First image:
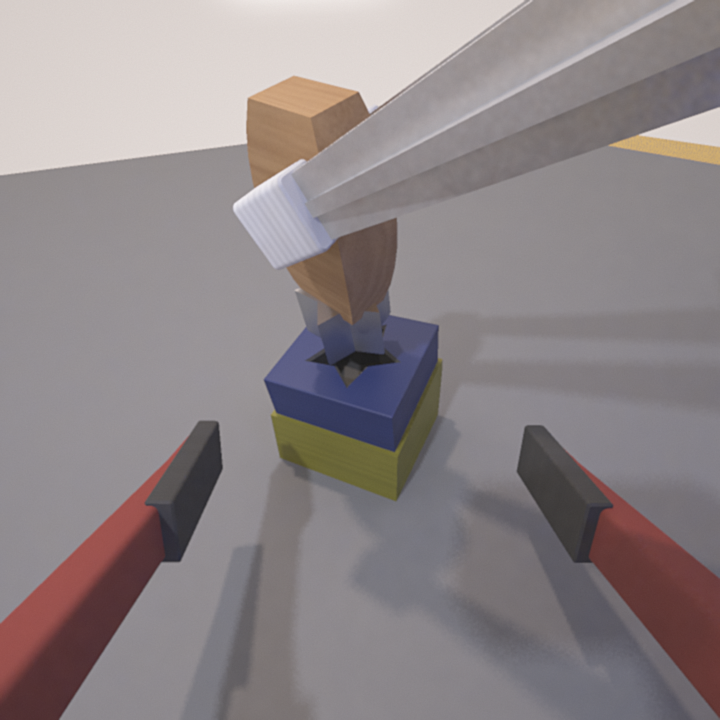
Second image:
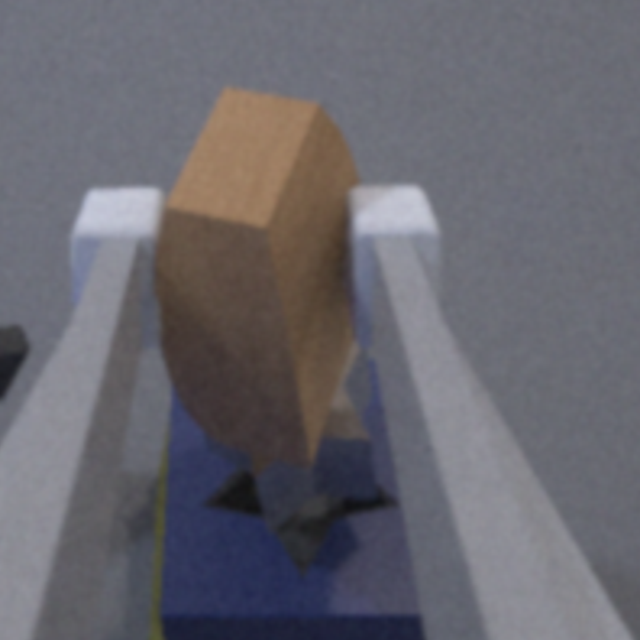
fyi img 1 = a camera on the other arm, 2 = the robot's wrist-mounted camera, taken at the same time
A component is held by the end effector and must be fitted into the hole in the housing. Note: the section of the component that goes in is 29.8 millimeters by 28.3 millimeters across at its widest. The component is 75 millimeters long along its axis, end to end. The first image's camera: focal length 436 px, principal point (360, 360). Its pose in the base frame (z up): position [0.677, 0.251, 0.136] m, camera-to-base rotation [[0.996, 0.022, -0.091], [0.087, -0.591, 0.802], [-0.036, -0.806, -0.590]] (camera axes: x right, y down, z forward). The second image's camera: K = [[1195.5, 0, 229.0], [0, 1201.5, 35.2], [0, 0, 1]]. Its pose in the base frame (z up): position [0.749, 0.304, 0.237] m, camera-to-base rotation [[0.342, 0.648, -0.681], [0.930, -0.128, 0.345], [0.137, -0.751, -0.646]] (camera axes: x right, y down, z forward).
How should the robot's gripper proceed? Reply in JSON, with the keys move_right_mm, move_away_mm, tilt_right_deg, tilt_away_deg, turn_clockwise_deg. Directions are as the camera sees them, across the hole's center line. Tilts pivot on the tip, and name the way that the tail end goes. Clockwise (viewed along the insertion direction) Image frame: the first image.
{"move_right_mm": -0.1, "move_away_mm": 0.1, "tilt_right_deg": 2, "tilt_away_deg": 6, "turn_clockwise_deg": -20}
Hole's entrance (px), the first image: (354, 350)
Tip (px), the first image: (351, 333)
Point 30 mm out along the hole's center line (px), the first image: (343, 280)
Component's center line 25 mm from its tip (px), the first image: (339, 277)
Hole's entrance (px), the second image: (299, 475)
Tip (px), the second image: (299, 451)
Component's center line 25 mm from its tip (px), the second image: (284, 369)
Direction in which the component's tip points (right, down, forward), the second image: [0.13, 0.74, 0.66]
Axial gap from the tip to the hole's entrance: 8.2 mm
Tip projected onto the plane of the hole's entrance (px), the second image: (299, 476)
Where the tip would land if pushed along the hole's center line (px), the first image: (354, 350)
